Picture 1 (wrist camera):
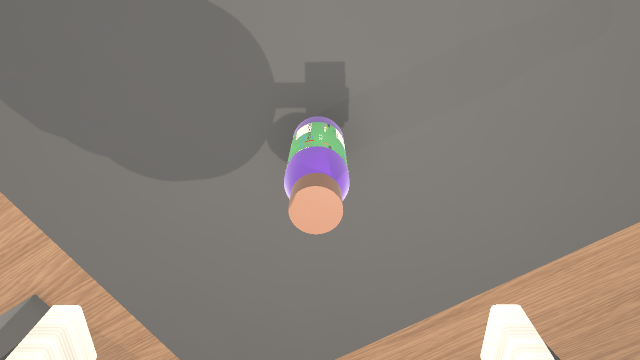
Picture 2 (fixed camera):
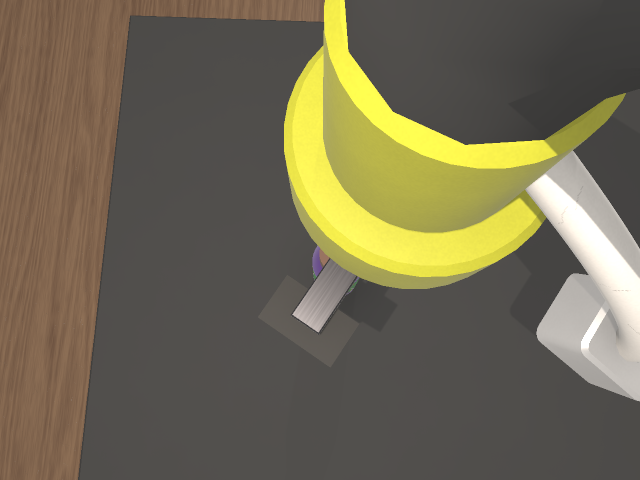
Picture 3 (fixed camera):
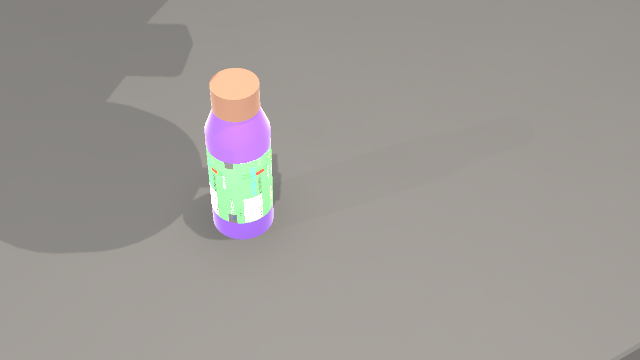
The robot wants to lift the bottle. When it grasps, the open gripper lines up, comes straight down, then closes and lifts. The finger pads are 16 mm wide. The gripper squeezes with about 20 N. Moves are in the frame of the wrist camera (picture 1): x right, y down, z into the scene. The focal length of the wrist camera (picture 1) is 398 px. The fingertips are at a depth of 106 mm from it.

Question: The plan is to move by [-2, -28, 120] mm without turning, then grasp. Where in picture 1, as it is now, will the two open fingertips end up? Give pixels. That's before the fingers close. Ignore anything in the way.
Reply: [208, 202] and [393, 202]

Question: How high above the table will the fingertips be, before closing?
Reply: 88 mm

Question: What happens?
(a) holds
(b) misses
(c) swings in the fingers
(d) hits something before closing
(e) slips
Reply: a
